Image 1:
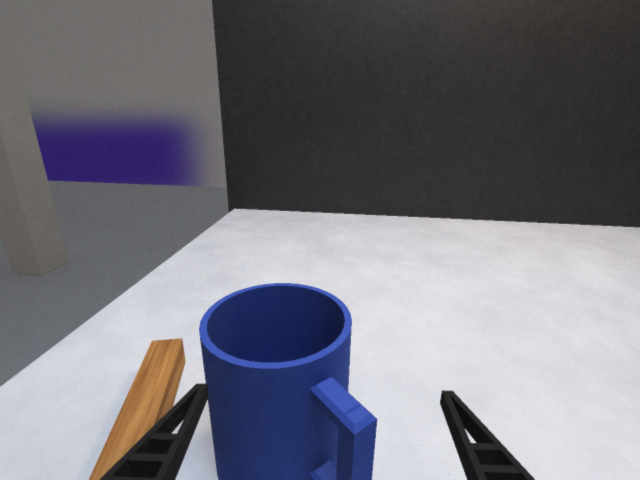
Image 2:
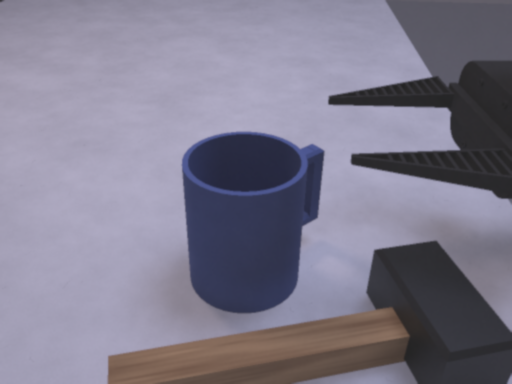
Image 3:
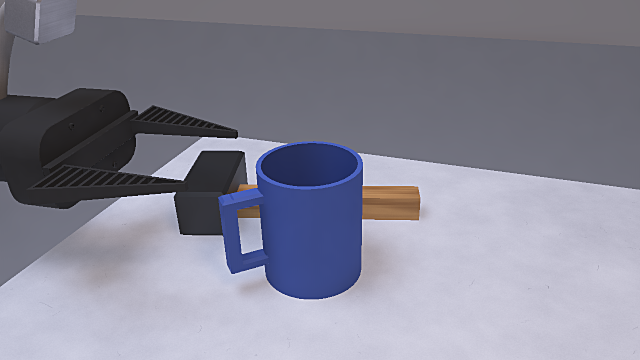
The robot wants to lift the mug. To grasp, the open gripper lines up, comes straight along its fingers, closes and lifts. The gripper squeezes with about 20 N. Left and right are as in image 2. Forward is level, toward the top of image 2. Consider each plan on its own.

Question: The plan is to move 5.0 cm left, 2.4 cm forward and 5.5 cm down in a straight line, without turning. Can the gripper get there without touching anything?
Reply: No.

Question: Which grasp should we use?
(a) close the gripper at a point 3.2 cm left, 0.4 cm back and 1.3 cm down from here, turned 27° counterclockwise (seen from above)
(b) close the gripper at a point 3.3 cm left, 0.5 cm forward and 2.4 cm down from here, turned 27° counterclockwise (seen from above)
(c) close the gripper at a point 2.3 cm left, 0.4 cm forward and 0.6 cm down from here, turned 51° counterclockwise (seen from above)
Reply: (b)

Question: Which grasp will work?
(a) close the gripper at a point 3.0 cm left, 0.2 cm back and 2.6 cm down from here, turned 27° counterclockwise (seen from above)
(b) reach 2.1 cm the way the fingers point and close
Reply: (a)
